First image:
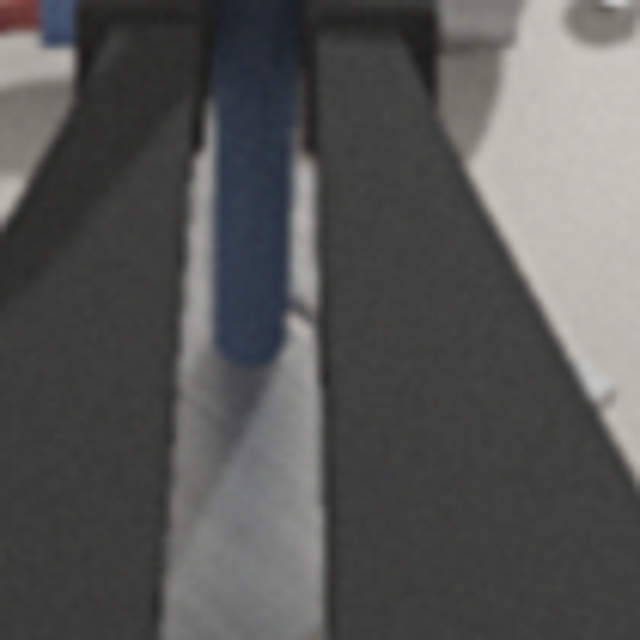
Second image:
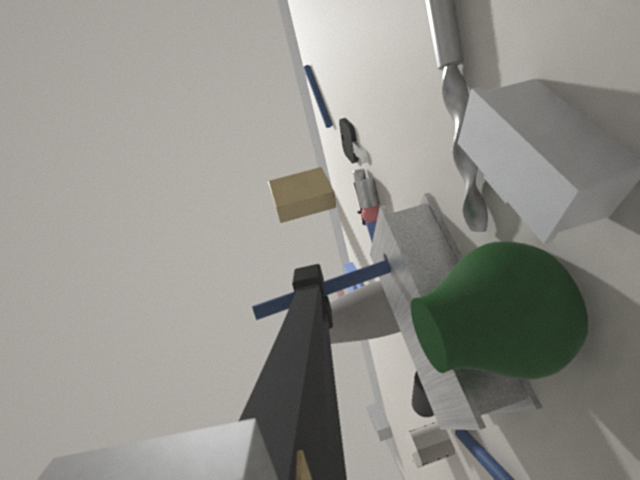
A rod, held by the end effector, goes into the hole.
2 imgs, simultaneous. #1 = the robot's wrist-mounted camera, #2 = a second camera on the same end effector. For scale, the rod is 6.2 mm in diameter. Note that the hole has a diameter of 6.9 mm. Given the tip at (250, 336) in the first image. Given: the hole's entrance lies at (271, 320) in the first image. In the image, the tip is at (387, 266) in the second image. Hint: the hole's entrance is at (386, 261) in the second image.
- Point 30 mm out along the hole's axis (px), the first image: (280, 20)
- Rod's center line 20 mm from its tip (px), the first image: (254, 159)
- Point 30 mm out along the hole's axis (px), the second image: (322, 279)
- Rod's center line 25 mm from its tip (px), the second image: (336, 284)
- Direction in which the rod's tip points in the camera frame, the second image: [0.93, -0.30, 0.20]
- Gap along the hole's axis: 0.5 mm
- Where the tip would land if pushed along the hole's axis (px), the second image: (388, 266)
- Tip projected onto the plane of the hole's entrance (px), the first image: (250, 340)
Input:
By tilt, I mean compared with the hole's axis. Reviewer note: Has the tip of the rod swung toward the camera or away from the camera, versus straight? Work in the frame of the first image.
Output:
The tip has swung 6.1° away from the camera.
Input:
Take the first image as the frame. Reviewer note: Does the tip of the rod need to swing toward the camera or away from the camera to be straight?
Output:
The tip needs to swing 6.1° toward the camera.
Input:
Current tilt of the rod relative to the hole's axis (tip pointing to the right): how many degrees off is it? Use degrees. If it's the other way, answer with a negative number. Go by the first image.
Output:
0.0
